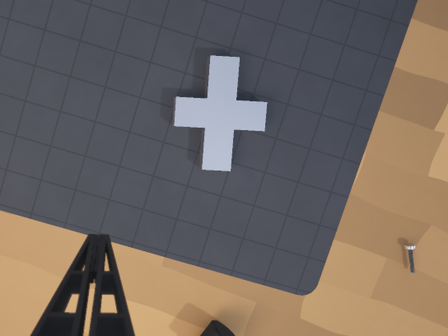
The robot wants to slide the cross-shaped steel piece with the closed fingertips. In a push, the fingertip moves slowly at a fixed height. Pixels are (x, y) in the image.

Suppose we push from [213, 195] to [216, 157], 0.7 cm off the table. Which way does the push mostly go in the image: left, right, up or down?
up

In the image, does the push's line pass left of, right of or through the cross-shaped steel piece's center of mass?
Through it

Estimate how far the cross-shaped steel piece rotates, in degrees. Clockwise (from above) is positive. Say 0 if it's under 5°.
0
